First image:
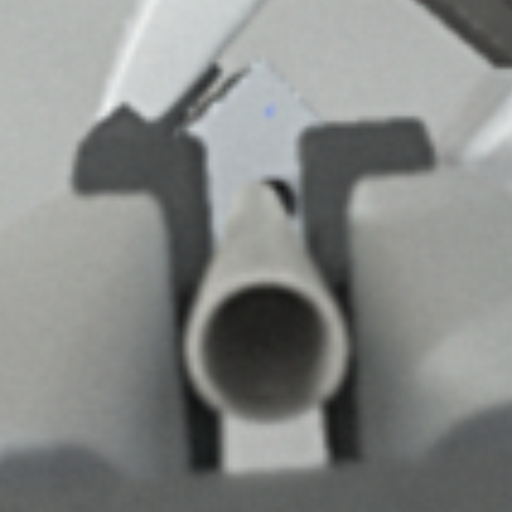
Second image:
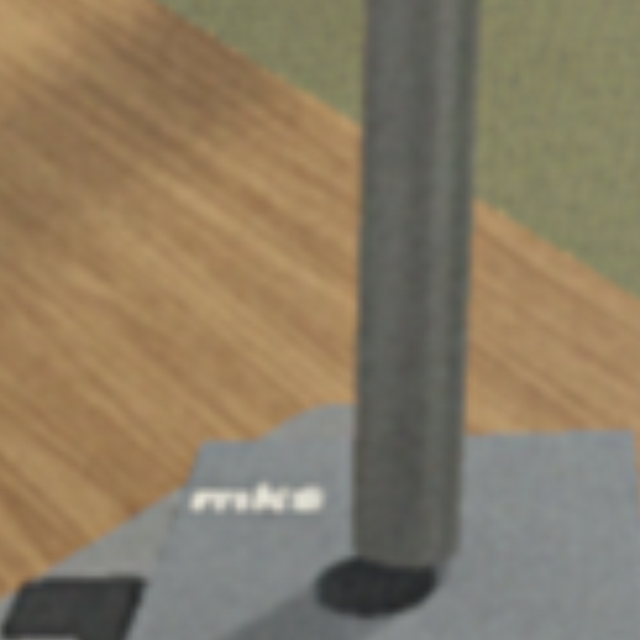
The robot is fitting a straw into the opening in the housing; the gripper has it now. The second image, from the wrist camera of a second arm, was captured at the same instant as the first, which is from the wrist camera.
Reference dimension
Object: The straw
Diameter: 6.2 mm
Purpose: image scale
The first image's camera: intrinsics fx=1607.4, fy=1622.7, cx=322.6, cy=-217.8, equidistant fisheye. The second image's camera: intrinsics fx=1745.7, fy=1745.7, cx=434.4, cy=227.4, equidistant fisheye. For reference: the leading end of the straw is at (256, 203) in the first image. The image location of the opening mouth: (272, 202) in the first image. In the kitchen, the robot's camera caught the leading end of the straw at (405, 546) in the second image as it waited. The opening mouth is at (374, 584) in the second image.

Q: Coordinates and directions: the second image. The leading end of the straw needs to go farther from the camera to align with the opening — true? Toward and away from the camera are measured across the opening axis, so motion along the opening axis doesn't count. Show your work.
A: Tip at (405, 546), opening at (374, 584)
Gap along the axis ≈ 1.3 mm
Pushed straight in, it lands at (407, 566)
Its miss has a component of 15.3 px farther from the camera
Scale that way ≈ 9.05 px/mm
Offset = 15.3 / 9.05 = 1.7 mm
Answer: No

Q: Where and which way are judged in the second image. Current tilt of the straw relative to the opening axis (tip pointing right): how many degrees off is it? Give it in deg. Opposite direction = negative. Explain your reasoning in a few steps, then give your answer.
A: Tip at (405, 546)
20 mm back along its center line: (416, 192)
If it were straight, that would be at (380, 208)
The difference has a component of 39.0 px right
At about 19.07 px/mm, that's 39.0 / 19.07 = 2.0 mm
Its rear end leans asin(2.0 / 20) = 6° that way, so its tip points left
Answer: -6

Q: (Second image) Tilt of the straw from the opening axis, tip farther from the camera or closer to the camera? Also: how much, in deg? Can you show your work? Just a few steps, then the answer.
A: If it were straight, the straw would be seen about 60° from end-on
It's seen about 69° from end-on
Its rear end leans 69 - 60 = 9° farther from the camera, so its tip points closer to the camera
Answer: Closer, 9°
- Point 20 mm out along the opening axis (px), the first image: (302, 199)
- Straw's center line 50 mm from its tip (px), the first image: (257, 220)
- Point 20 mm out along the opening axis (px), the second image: (345, 245)
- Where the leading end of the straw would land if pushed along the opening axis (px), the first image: (254, 203)

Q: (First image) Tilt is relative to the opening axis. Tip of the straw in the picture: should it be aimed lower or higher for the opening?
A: lower

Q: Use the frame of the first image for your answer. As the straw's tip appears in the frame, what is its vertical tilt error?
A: Tip tilted up
